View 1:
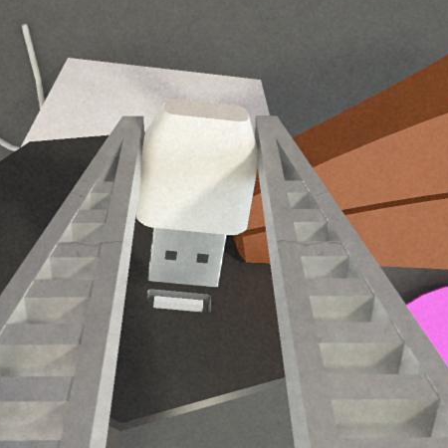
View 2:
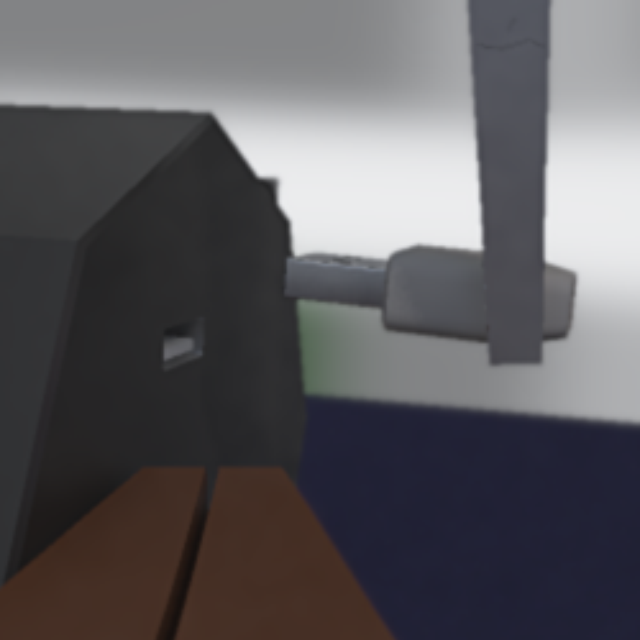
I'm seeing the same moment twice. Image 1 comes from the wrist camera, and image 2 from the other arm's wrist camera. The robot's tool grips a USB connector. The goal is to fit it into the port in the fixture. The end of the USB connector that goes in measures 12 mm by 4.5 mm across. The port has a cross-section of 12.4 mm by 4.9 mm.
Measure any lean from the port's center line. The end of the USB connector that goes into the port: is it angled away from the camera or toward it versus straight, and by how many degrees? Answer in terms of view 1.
Toward the camera, 2°
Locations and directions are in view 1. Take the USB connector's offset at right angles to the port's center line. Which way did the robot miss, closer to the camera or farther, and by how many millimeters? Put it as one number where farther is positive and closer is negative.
-9.3 mm
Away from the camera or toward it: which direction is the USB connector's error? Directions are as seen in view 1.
Toward the camera.
